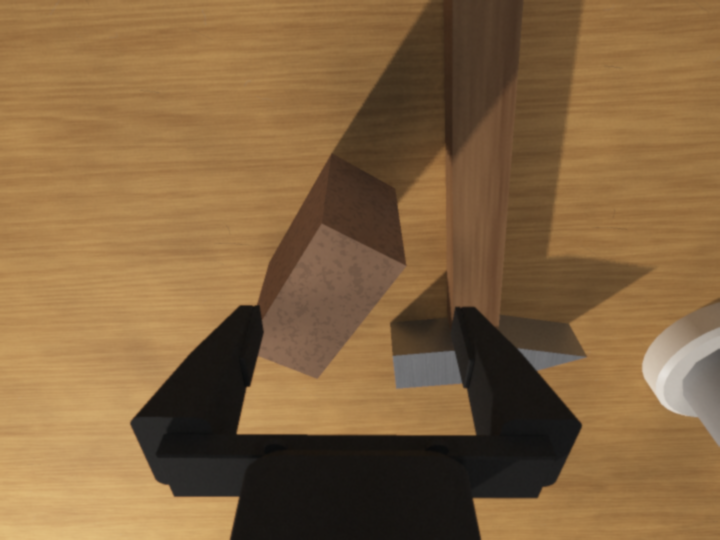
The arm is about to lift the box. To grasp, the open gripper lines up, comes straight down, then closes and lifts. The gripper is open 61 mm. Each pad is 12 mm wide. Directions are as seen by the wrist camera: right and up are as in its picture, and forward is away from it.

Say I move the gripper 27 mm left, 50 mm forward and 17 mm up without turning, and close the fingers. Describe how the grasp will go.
A finger hits the box on the way in.
